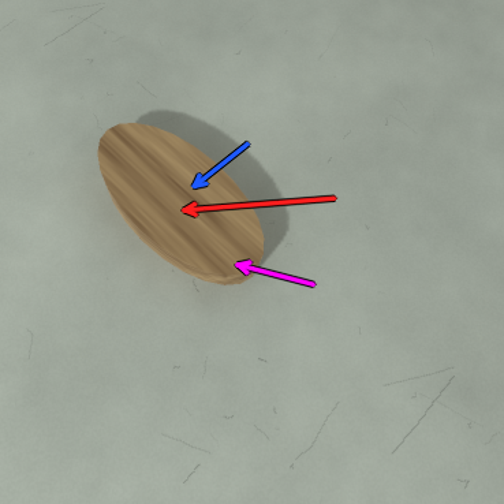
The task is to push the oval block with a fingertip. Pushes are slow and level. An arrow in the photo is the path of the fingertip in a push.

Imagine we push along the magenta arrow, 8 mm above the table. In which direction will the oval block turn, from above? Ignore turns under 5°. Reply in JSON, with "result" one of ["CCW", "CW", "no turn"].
{"result": "CW"}
